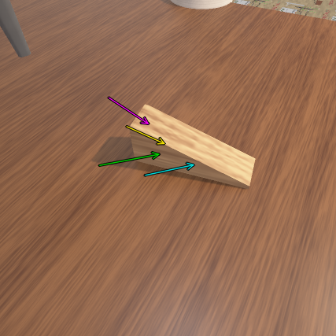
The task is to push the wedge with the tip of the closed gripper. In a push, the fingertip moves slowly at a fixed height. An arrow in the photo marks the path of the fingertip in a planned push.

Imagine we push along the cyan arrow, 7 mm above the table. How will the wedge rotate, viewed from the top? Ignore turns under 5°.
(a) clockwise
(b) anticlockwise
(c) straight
b
